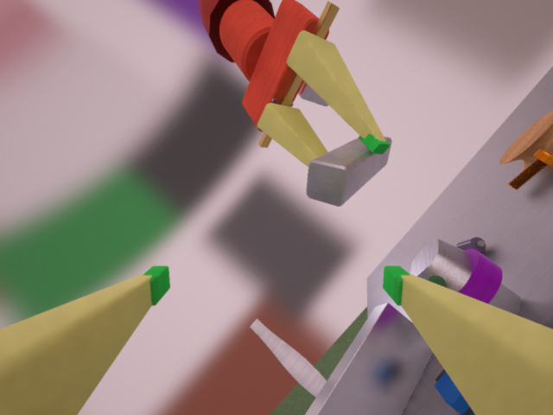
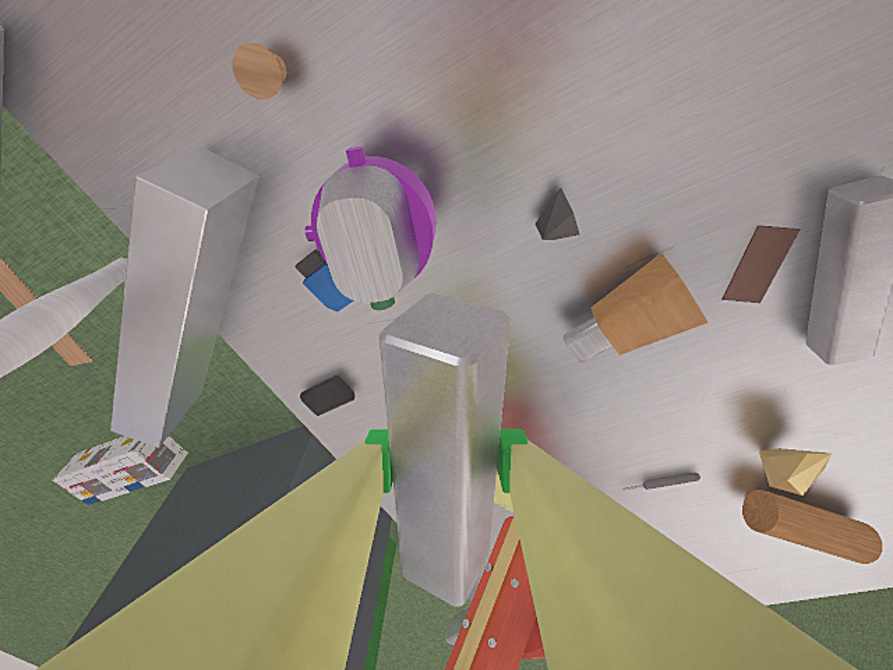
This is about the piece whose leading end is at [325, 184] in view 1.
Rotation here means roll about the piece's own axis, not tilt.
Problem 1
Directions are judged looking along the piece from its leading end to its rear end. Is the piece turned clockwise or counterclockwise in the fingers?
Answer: Counterclockwise
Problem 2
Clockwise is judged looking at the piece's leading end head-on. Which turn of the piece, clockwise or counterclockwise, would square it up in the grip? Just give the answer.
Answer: Clockwise
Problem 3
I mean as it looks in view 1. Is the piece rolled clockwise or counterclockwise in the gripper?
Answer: Counterclockwise
